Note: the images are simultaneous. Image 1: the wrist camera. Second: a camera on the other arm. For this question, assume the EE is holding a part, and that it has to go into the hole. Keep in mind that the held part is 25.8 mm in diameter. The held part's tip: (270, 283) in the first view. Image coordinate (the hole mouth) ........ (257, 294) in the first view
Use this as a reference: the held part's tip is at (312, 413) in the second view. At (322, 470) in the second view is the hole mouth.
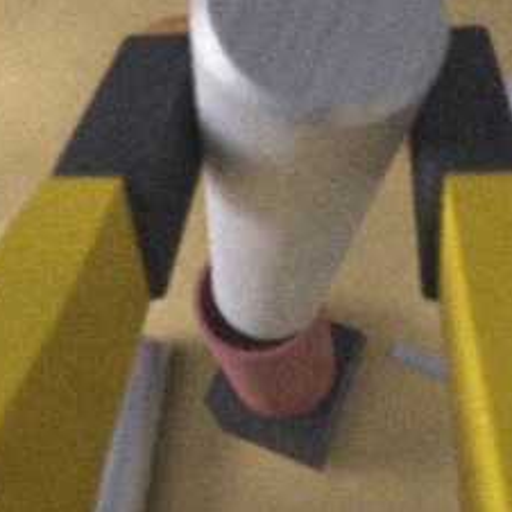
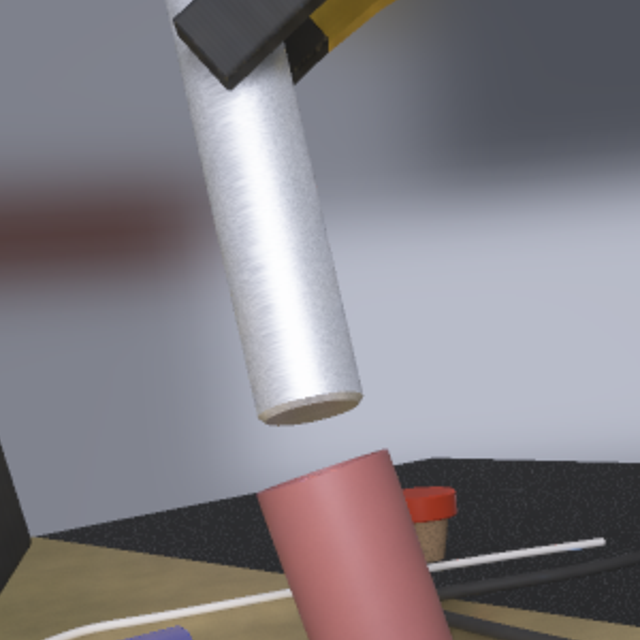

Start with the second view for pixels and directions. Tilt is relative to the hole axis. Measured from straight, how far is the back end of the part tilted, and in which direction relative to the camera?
10°, away from the camera
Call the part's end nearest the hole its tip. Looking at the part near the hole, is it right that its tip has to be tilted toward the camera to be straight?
No
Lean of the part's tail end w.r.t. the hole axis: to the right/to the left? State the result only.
right
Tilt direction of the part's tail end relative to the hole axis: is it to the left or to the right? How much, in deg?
right, 7°
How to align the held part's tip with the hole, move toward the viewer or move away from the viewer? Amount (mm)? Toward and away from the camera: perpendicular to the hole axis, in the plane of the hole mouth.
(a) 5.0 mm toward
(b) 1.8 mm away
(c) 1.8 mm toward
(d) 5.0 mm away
a
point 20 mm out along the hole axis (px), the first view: (245, 263)
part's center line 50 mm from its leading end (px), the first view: (283, 213)
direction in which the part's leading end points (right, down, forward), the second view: [0.22, 0.97, -0.03]
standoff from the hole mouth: 13.6 mm
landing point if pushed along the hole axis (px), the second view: (331, 467)
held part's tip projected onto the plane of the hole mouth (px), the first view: (276, 303)
